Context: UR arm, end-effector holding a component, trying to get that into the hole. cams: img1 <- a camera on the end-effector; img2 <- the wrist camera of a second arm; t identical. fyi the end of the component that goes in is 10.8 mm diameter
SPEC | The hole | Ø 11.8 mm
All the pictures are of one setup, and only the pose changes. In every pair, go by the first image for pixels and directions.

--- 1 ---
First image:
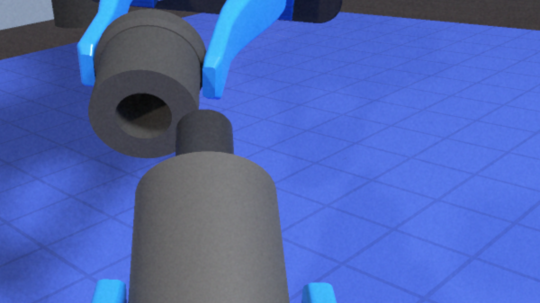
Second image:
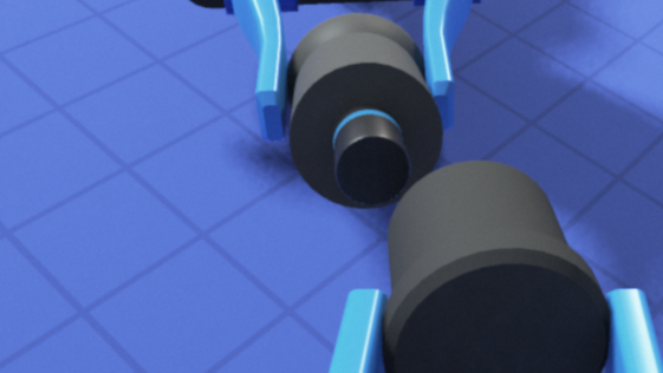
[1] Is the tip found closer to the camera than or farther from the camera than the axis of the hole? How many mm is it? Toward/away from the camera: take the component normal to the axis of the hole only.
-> 6.5 mm closer
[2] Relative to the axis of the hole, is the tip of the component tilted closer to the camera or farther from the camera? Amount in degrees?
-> 9 degrees closer
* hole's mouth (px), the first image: (143, 116)

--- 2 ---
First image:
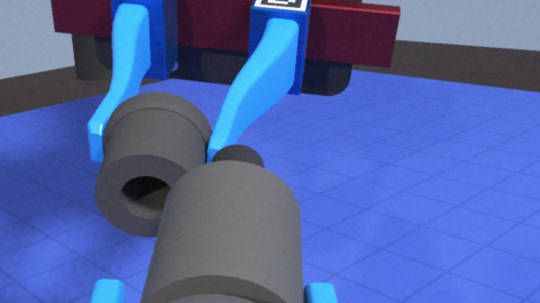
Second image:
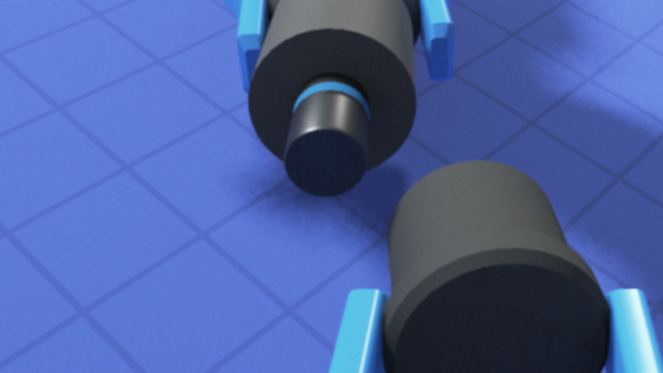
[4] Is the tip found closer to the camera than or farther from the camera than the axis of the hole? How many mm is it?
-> 12.9 mm closer
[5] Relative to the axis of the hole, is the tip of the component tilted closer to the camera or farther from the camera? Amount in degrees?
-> 2 degrees farther
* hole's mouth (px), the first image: (147, 197)

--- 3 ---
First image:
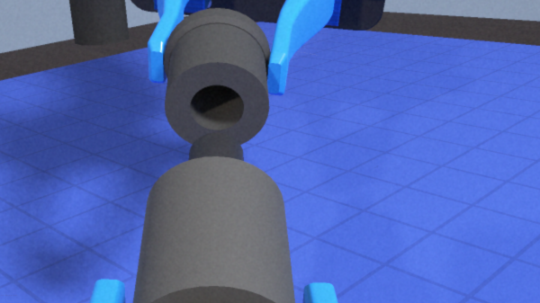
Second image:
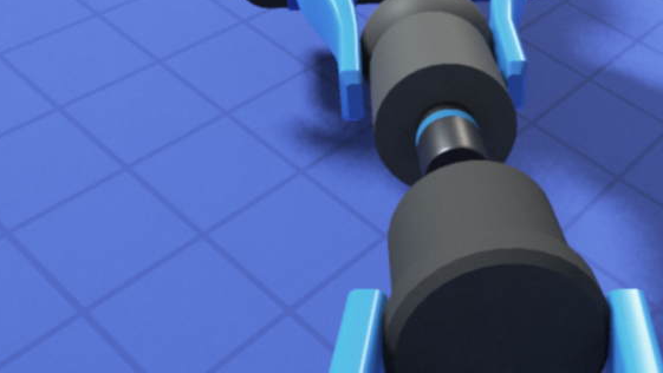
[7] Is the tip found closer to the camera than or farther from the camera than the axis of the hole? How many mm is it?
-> 0.0 mm
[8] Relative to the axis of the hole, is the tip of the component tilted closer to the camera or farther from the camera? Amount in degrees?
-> 0 degrees
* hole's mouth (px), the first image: (216, 107)

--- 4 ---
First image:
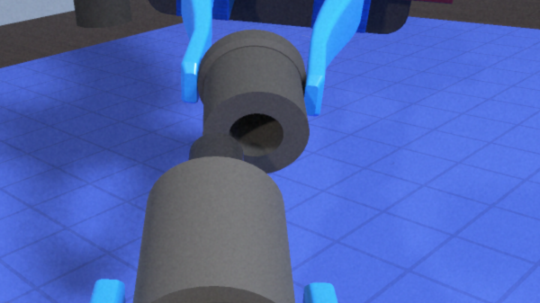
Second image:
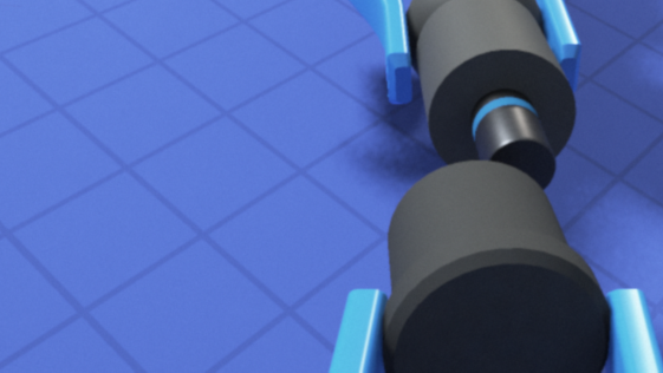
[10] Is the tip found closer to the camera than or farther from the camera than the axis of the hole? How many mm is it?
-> 4.2 mm closer
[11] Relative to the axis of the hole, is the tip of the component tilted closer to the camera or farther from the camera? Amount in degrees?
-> 2 degrees farther
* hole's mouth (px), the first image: (256, 135)

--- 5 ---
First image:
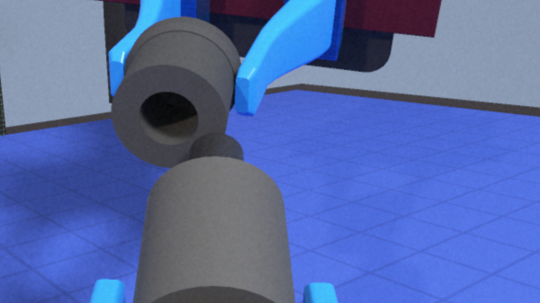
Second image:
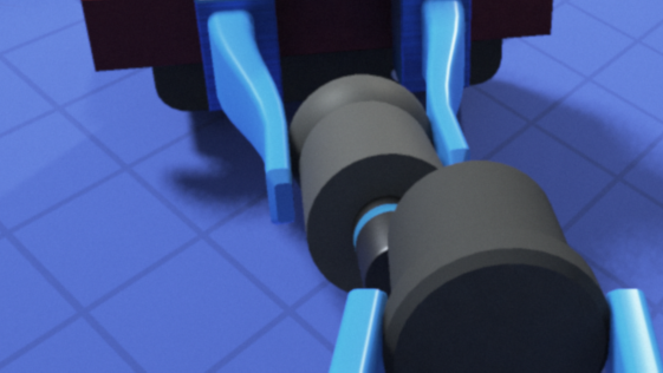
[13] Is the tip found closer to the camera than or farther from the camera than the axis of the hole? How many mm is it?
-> 4.3 mm farther
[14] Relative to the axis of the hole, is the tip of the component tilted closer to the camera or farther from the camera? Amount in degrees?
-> 5 degrees closer
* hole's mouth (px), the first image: (168, 118)

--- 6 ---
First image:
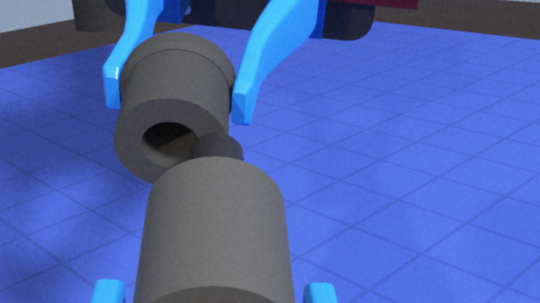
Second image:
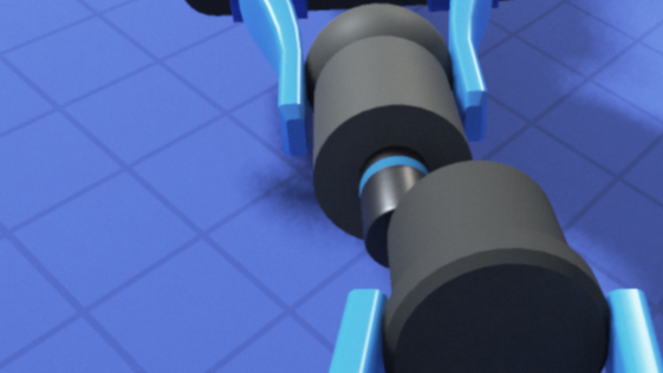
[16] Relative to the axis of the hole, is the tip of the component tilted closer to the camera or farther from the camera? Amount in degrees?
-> 2 degrees farther
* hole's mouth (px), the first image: (170, 145)
